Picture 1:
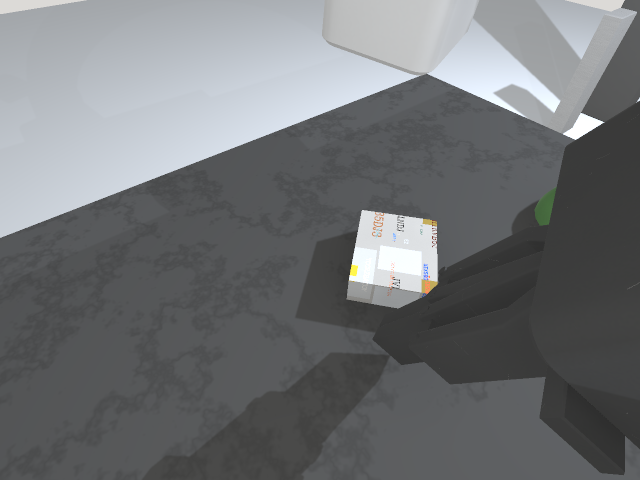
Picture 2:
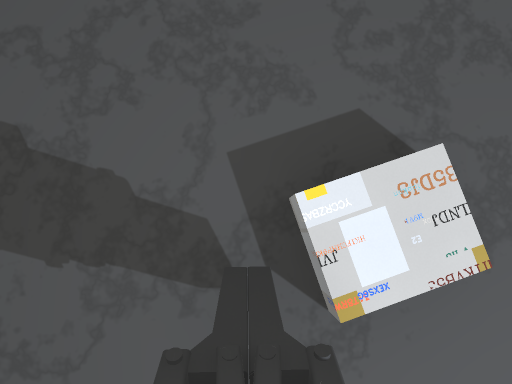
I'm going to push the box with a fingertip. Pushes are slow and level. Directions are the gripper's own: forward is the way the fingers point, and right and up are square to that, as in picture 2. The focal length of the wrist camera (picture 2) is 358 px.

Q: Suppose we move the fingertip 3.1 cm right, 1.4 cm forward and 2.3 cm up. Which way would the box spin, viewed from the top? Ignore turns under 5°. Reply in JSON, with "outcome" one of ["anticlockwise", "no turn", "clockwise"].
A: {"outcome": "clockwise"}
